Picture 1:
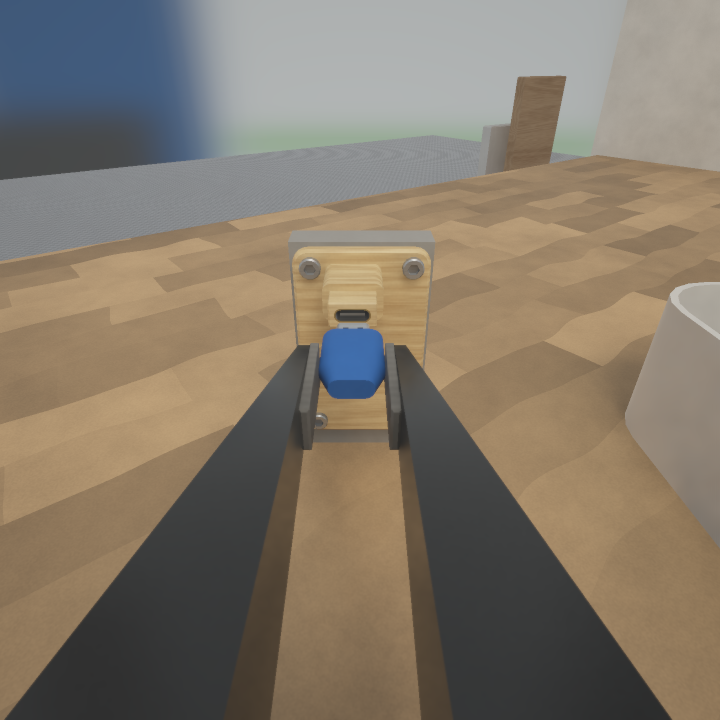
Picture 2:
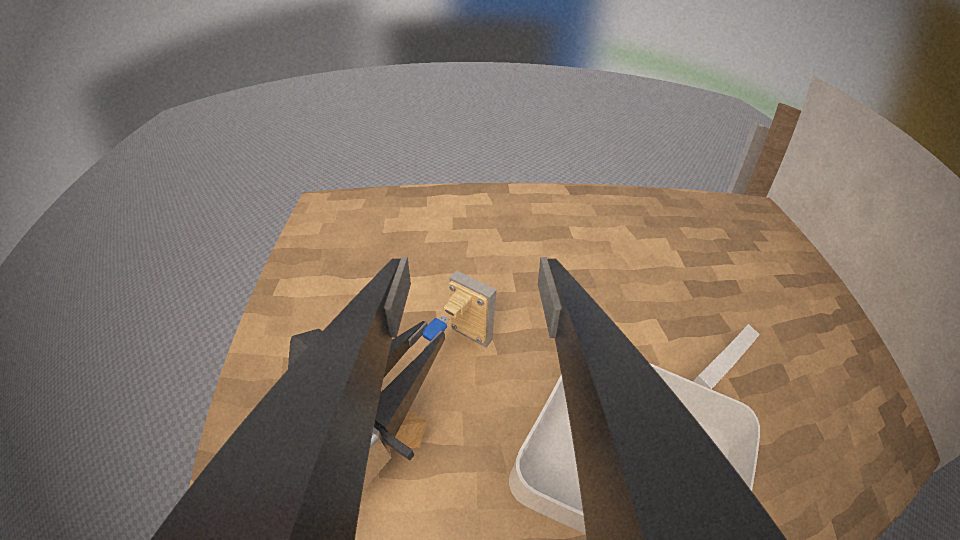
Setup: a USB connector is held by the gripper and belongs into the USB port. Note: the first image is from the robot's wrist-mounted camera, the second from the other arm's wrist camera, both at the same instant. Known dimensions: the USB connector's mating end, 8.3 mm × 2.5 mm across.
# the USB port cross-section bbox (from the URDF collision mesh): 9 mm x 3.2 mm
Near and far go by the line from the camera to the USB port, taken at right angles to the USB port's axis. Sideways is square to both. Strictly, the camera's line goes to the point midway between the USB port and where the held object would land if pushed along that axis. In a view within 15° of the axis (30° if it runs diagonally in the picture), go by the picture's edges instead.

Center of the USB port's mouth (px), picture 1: (352, 315)
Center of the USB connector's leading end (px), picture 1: (353, 326)
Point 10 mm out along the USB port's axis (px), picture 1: (351, 333)
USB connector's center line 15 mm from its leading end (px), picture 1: (352, 358)
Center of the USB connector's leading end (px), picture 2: (445, 317)
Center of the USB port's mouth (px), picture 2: (449, 312)
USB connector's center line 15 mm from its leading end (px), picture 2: (435, 328)
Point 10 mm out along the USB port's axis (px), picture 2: (442, 320)
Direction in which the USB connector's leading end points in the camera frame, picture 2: [0.54, -0.57, 0.62]
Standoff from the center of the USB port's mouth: 0.006 m
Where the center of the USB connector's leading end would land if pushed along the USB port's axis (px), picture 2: (449, 312)
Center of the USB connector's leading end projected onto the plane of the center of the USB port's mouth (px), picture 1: (353, 315)
